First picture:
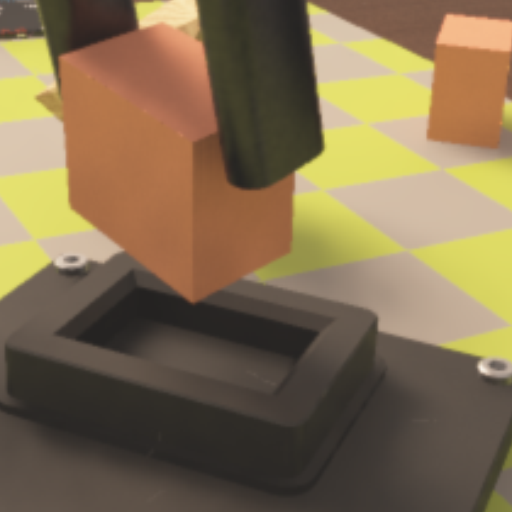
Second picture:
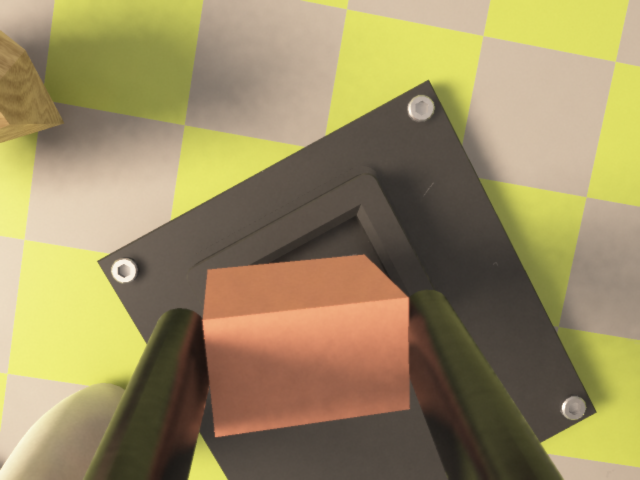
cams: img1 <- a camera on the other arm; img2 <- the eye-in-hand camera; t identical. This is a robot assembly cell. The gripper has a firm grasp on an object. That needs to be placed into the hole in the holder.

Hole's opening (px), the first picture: [198, 326]
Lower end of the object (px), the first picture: [178, 229]
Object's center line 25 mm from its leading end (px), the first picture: [176, 92]
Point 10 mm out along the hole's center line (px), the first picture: [200, 270]
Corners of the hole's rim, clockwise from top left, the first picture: [70, 331], [137, 275], [321, 321], [269, 386]
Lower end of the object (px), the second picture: [290, 307]
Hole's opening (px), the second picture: [315, 291]
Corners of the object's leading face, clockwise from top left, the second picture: [207, 269], [364, 254], [367, 342], [217, 360]
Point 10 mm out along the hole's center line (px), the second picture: [317, 299]
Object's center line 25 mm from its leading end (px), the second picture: [309, 359]
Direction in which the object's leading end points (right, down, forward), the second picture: [-0.17, -0.22, 0.96]
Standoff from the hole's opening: 0.0151 m
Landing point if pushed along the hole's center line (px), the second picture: [291, 293]
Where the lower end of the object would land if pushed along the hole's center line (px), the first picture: [175, 312]

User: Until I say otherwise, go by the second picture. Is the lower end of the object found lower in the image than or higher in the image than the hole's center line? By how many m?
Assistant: Lower, 0.0005 m

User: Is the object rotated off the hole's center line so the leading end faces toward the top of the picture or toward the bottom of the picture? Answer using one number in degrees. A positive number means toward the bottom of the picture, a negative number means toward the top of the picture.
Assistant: -7

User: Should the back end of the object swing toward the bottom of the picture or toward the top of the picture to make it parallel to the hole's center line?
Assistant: Up

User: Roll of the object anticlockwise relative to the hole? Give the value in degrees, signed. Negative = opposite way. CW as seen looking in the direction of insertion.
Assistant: -25

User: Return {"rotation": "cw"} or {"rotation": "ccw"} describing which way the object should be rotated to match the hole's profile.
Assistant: {"rotation": "ccw"}

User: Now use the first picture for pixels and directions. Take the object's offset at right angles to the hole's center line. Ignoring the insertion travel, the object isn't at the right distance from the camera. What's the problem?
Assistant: It's too far from the camera.

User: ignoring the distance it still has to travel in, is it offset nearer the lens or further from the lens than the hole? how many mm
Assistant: further from the lens, 4.3 mm
